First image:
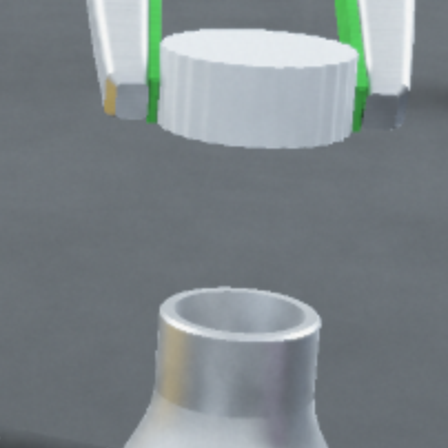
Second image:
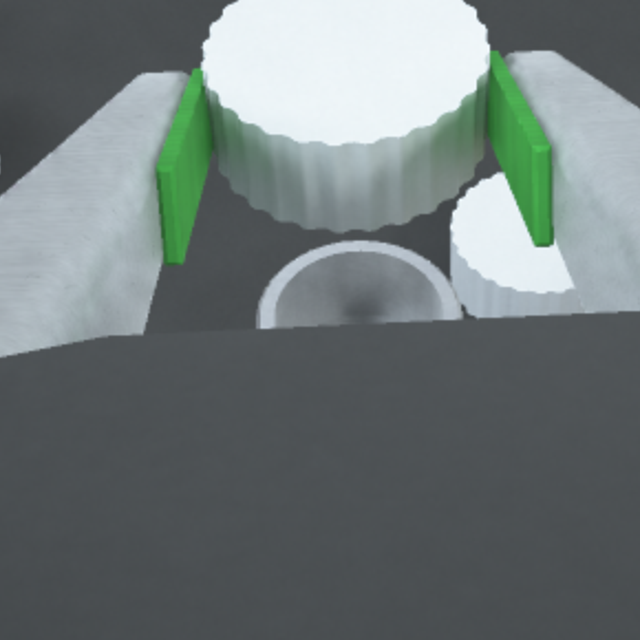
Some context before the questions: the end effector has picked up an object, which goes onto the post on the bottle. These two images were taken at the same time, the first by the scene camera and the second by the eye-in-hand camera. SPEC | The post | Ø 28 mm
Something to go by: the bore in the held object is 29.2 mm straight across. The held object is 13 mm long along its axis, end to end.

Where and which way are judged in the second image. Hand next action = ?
It's lined up and straight, so slide it straight on.

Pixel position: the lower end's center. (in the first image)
(253, 125)

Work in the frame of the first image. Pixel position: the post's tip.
(239, 311)

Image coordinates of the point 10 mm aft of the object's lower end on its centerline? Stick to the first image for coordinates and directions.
(257, 67)

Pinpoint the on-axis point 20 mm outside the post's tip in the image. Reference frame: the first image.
(247, 201)

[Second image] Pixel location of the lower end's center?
(349, 133)

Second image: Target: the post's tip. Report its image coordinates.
(358, 313)

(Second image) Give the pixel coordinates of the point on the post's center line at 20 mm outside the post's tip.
(353, 210)

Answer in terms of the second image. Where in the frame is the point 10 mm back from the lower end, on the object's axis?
(345, 69)

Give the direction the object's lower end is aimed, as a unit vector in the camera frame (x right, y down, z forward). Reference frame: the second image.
[0.07, 0.75, 0.65]

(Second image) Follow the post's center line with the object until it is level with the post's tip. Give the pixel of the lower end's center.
(358, 313)

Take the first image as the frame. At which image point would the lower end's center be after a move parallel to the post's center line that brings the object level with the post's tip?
(239, 311)
